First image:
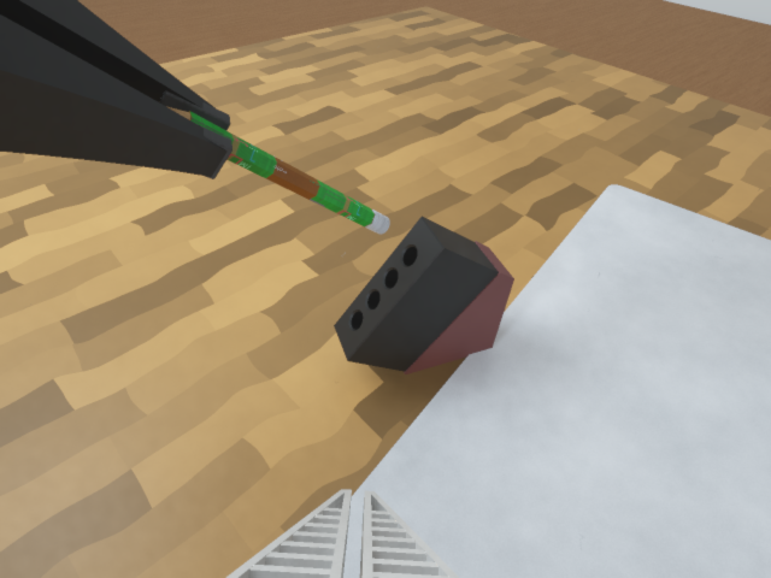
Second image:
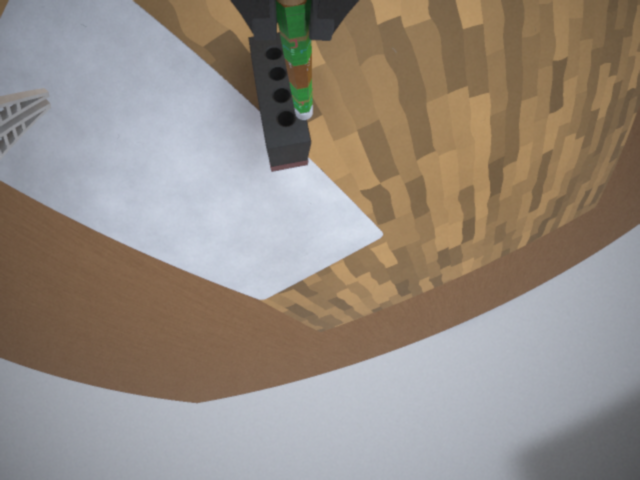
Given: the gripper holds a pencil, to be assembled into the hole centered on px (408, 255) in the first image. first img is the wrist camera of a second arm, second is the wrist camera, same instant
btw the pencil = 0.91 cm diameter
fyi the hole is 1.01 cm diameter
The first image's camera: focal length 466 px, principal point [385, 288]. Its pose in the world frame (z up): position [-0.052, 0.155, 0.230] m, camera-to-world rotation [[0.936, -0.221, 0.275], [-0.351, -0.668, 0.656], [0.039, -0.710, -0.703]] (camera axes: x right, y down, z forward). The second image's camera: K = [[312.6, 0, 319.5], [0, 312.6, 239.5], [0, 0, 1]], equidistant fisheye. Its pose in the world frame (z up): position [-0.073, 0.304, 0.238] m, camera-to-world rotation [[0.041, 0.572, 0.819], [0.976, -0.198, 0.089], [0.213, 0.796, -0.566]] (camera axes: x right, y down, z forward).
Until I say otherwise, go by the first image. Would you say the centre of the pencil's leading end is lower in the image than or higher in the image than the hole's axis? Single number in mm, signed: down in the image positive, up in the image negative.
-9
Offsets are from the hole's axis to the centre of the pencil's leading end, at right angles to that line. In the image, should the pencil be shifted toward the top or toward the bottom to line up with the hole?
Toward the bottom
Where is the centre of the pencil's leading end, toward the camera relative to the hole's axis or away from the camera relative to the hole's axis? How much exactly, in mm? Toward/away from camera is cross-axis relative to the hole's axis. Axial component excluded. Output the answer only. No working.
away, 6 mm
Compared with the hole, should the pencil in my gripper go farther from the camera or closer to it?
It should go closer to the camera.
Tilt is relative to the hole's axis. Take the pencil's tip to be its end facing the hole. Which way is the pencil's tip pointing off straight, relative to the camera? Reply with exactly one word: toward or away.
away
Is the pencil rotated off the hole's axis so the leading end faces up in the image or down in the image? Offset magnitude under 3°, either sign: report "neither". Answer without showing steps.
neither
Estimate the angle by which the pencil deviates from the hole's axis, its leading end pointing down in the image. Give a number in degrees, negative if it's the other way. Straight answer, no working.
2
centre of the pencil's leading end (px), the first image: [383, 226]
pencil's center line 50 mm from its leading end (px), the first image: [303, 184]
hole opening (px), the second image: [286, 117]
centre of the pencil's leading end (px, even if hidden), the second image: [304, 112]
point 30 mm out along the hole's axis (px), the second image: [285, 95]
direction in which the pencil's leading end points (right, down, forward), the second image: [-0.02, -0.11, 0.99]
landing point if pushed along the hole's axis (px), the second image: [302, 123]
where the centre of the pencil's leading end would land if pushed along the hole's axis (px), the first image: [408, 236]
